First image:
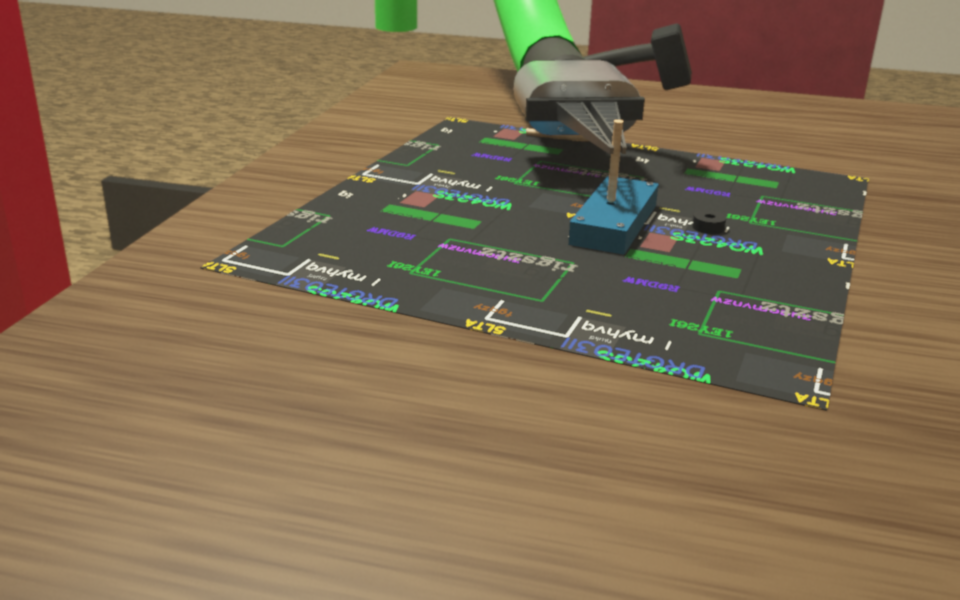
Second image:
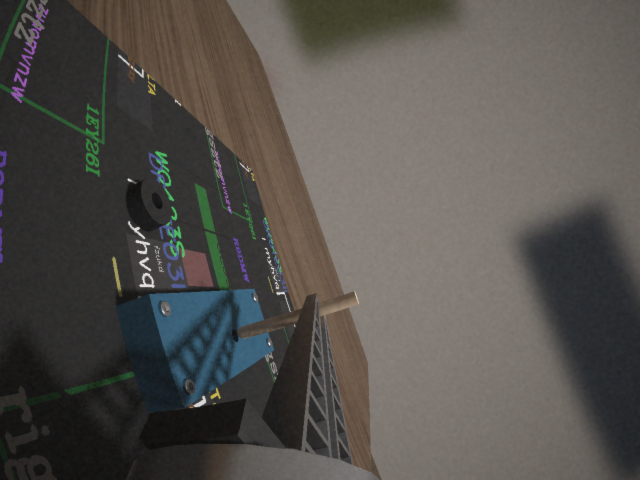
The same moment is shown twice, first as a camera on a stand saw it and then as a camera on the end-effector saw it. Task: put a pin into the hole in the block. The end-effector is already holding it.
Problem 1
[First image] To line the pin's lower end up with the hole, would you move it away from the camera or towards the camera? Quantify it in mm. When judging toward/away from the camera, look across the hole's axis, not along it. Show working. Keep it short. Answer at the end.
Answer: The first image: tip at (611, 202), hole at (610, 203)
The second image: tip at (238, 334), hole at (235, 335)
Let g be the gap along the axis, d the offset away from the first image's camera, and s the offset to the right in the first image
s ≈ 0.2 mm
In the first image it looks 1.0 mm out along the axis: 0.93 g + 0.36 d = 1.0
In the second image it looks 1.5 mm out along the axis: 0.9 g - 0.42 d - 0.11 s = 1.5
Solving: g = 1.4 mm, d = -0.7 mm
Final answer: away, 0.7 mm
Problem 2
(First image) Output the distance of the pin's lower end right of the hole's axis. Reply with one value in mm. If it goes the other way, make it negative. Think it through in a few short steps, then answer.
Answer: Tip at (611, 202), hole at (610, 203)
Gap along the axis ≈ 1.3 mm
Pushed straight in, it lands at (610, 203)
Its miss has a component of 0.3 px right
Scale that way ≈ 1.47 px/mm
Offset = 0.3 / 1.47 = 0.2 mm
Final answer: 0.2
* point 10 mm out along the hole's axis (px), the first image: (611, 189)
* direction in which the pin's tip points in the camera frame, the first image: [-0.02, 0.89, 0.45]
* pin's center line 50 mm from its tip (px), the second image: (341, 302)
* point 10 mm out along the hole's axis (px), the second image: (254, 330)
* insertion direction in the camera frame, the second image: [-0.94, 0.33, 0.12]
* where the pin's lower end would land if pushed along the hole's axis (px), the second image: (235, 334)
